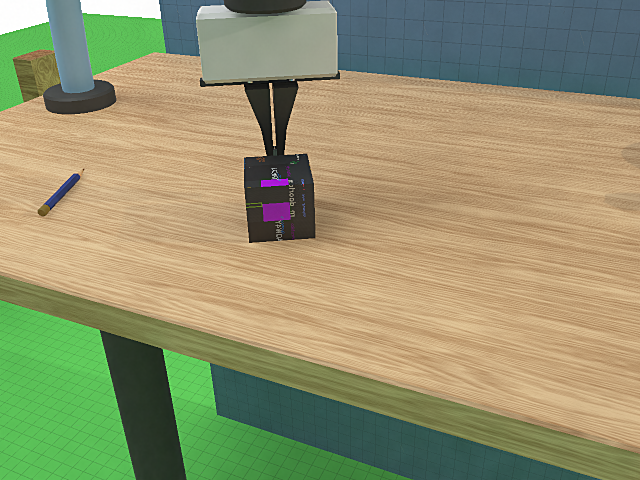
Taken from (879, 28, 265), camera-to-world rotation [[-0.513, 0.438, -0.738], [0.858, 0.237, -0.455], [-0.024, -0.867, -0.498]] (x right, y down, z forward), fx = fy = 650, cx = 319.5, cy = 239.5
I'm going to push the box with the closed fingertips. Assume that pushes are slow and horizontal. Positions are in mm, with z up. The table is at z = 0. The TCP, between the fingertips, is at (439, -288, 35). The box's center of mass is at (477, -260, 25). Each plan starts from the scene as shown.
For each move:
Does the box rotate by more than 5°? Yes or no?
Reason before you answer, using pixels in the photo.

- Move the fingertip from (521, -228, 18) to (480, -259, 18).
Center of mass: (279, 196)
Path: (281, 235) to (278, 205)
Looking along the push, its line passes 1 mm left of the center of mass.
That leaves almost no lever to turn it.
Answer: No

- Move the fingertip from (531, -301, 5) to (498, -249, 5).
Center of mass: (279, 196)
Path: (202, 234) to (276, 231)
Looking along the push, its line passes 24 mm right of the center of mass.
Pushing on the right turns it counterclockwise.
Answer: Yes

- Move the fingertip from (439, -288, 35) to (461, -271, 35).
Center of mass: (279, 196)
Path: (275, 163) to (277, 175)
The line of the push goes through the center of mass.
That leaves almost no lever to turn it.
Answer: No

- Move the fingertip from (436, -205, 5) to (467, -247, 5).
Center of mass: (279, 196)
Path: (358, 211) to (298, 216)
The line of the push goes through the center of mass.
That leaves almost no lever to turn it.
Answer: No

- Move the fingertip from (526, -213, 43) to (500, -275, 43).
Center of mass: (279, 196)
Path: (293, 213) to (246, 184)
Looking along the push, its line passes 28 mm left of the center of mass.
Pushing on the left turns it clockwise.
Answer: Yes

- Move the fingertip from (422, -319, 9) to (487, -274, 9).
Center of mass: (279, 196)
Path: (260, 176) to (259, 215)
Looking along the push, its line passes 18 mm right of the center of mass.
Pushing on the right turns it counterclockwise.
Answer: Yes
